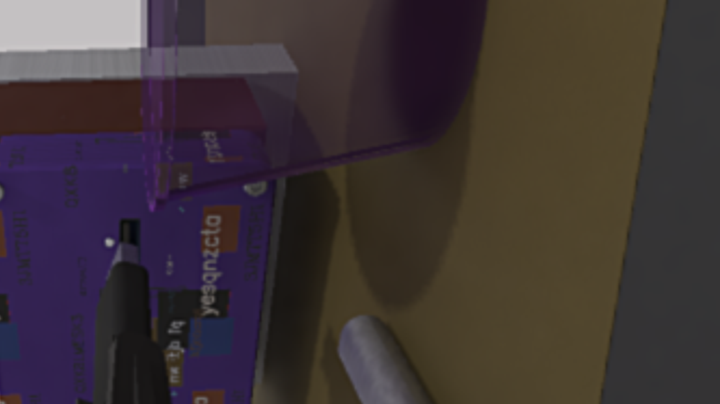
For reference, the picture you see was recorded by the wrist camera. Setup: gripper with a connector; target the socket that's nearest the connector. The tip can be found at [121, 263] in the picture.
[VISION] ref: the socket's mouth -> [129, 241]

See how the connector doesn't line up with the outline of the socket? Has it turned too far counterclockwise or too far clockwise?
clockwise
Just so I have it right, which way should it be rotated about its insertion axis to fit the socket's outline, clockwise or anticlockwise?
Anticlockwise
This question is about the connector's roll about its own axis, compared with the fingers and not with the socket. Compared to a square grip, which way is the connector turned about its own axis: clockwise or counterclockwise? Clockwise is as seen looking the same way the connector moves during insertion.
Counterclockwise
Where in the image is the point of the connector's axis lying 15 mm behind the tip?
[122, 298]
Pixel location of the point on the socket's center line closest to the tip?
[131, 263]
